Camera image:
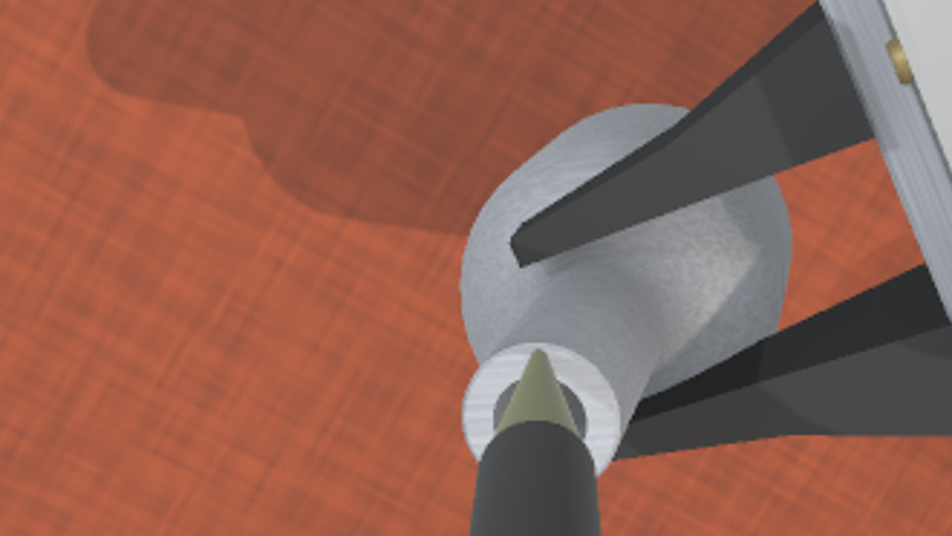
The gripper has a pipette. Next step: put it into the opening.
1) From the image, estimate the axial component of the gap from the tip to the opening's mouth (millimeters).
2 mm
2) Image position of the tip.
[539, 357]
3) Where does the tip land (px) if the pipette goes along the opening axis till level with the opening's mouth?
[542, 353]
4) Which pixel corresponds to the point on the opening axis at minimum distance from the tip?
[536, 426]
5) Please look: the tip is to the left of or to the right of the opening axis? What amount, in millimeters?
0 mm
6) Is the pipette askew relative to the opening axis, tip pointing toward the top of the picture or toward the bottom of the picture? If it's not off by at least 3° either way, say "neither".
neither
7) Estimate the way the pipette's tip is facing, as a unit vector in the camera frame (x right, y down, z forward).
[0.00, -0.23, 0.97]
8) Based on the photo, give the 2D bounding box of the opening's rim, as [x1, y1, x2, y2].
[492, 375, 587, 467]
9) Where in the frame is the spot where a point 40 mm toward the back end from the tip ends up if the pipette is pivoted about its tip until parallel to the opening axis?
[436, 503]
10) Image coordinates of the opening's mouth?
[539, 422]
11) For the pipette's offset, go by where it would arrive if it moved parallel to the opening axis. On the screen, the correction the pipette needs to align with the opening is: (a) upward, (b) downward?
(b) downward
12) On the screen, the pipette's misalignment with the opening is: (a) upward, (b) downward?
(a) upward
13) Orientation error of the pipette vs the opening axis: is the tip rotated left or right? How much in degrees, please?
Left, 10.7°
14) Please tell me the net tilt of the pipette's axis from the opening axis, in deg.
10.8°
